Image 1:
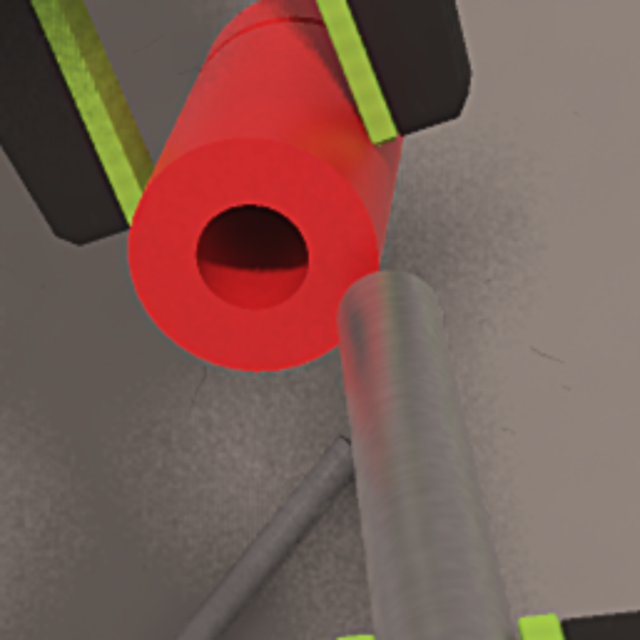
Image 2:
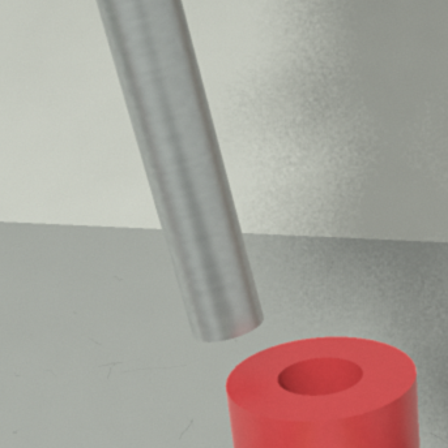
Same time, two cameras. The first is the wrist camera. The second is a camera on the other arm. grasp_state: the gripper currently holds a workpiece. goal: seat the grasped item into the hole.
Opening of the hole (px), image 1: [252, 257]
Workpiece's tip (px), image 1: [388, 318]
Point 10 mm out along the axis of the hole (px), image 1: [235, 308]
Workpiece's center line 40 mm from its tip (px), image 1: [434, 578]
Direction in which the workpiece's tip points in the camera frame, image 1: [0.03, -0.44, 0.90]
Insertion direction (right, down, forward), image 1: [0.17, -0.45, 0.88]
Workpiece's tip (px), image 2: [228, 326]
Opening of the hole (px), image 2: [319, 376]
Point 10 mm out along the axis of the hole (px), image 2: [312, 288]
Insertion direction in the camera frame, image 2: [0.12, 0.89, 0.44]
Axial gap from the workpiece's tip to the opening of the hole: 4 mm
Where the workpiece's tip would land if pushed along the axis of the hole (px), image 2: [232, 358]
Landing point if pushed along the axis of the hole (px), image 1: [392, 298]
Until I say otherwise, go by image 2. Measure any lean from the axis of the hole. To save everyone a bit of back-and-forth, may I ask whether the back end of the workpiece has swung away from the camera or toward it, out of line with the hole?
Away
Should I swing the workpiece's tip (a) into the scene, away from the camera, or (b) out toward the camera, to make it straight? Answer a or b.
a
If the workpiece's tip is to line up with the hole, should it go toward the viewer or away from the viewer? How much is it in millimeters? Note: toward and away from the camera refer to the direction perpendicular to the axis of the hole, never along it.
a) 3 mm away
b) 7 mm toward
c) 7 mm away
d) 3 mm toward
b
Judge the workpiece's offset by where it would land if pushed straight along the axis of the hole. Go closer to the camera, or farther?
Closer.
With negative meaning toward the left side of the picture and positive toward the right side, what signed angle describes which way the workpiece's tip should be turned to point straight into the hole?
-8°
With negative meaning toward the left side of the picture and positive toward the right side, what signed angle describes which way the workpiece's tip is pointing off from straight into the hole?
+8°
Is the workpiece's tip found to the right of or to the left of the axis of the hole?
Left
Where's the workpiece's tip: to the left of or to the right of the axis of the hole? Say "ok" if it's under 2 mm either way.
Left
